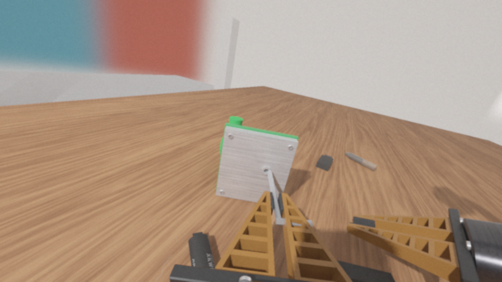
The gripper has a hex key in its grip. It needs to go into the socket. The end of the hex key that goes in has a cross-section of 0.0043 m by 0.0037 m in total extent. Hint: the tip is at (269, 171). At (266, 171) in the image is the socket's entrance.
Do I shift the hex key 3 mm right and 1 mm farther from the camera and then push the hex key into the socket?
Not yet. That move goes the wrong way. Swing the hex key's rear end 3 degrees left, pivoting on its tip. Roll it 5 degrees clockwise, as seen from its rear end. Shift the hex key 3 mm left and 1 mm farther from the camera. Then slide it straight in.
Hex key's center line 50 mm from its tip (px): (277, 211)
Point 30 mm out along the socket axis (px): (267, 191)
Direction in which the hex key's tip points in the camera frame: [-0.01, -0.38, 0.92]
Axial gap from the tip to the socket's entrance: 2 mm
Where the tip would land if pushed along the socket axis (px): (269, 170)
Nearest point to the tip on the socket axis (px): (266, 172)
